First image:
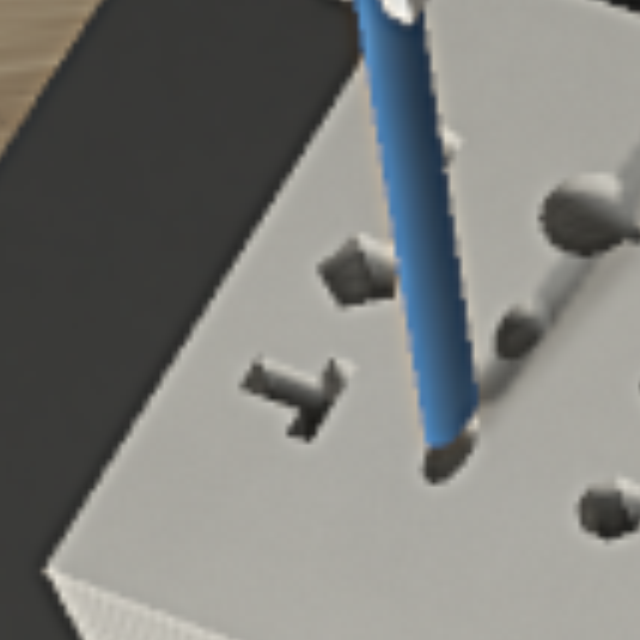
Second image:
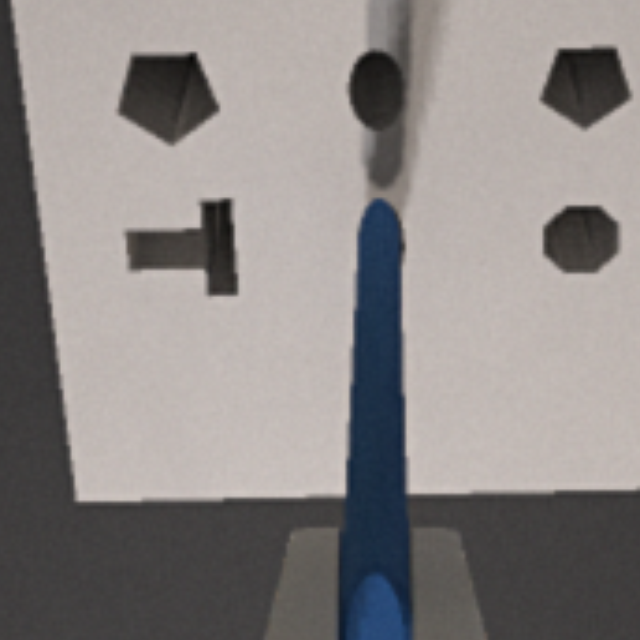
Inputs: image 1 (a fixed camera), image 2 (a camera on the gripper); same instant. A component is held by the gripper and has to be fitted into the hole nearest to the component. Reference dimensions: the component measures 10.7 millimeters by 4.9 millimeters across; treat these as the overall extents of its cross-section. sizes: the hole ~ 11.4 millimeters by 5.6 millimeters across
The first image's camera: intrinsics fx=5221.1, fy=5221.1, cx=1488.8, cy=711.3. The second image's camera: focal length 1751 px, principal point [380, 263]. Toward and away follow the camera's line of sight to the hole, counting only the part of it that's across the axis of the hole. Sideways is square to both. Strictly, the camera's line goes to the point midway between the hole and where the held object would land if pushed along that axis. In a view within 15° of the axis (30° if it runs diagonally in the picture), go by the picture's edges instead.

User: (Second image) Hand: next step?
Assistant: Tilt the component's back end 10 degrees to the far side, pivoting on its leading end. Shift the component 2.2 mm to the far side. Then guide it straight in.
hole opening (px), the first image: [450, 448]
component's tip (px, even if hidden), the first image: [452, 420]
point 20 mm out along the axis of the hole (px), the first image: [421, 367]
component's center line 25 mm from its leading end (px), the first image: [433, 291]
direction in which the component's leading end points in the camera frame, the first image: [-0.06, 0.60, 0.80]
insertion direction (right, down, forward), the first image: [0.01, 0.46, 0.89]
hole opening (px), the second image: [381, 244]
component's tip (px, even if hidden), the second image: [378, 241]
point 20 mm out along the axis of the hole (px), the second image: [381, 330]
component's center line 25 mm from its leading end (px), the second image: [378, 313]
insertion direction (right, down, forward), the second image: [0.00, -0.47, 0.88]
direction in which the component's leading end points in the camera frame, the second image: [0.00, -0.30, 0.95]
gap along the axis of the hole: 3.5 mm
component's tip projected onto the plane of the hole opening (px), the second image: [378, 228]
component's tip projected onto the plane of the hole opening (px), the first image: [457, 434]
